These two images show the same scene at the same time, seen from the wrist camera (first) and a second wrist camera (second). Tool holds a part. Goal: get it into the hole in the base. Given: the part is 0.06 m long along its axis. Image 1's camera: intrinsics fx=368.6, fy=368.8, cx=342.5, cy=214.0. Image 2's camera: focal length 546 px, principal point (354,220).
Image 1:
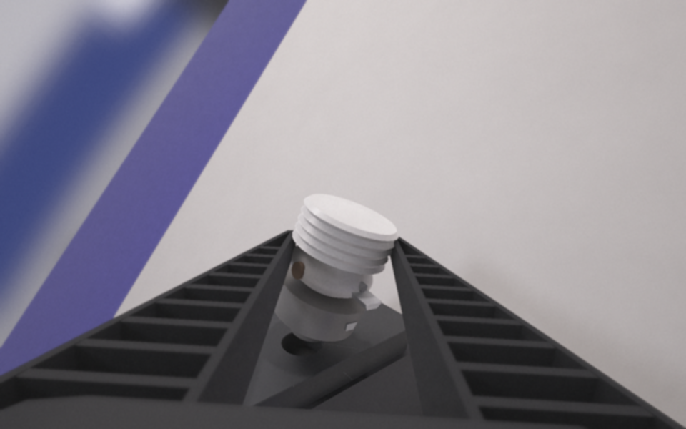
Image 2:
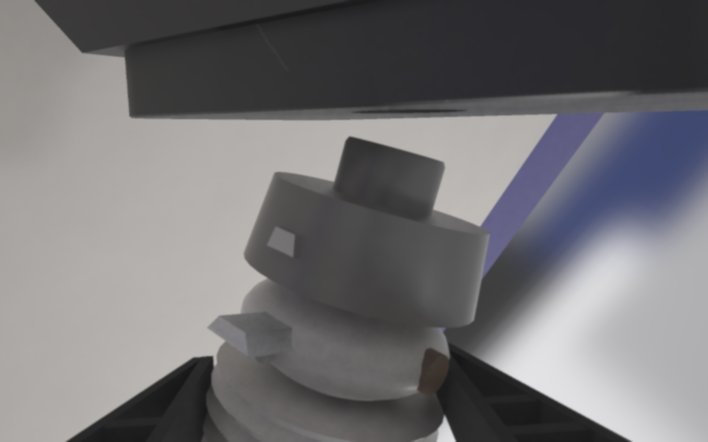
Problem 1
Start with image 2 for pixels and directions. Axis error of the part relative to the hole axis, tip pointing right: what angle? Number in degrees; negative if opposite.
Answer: 15.8
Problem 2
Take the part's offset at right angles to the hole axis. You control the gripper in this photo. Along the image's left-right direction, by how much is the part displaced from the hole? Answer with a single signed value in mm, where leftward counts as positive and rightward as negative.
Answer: +2.1 mm
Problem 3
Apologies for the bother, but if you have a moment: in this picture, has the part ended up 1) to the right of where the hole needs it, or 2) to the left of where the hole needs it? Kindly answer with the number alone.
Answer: 2
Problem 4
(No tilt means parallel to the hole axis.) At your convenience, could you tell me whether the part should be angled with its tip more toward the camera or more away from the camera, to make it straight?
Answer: Toward
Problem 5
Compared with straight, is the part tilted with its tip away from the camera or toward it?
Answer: It's tilted with its tip away from the camera.
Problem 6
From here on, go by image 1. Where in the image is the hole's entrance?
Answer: (302,342)
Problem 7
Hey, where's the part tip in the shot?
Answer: (307,329)
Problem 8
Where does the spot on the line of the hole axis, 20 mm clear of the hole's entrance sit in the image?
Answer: (304,304)
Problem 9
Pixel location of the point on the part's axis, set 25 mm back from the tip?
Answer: (325,284)
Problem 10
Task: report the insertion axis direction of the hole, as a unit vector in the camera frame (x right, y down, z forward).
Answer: [-0.07, 0.96, 0.26]
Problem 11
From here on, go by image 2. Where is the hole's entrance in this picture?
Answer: (408,111)
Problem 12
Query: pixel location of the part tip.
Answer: (396,149)
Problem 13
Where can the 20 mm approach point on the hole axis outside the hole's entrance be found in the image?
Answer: (407,225)
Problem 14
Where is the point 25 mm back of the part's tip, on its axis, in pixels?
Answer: (358,283)
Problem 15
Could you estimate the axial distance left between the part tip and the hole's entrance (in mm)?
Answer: 6.4 mm
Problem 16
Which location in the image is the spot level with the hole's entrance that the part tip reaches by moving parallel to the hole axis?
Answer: (396,111)
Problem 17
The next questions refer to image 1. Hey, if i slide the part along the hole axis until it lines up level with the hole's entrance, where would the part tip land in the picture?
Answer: (306,341)
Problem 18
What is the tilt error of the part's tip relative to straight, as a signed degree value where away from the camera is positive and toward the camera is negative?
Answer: +2.3°
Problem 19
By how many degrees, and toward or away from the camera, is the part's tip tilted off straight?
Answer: 2.3 degrees, away from the camera.
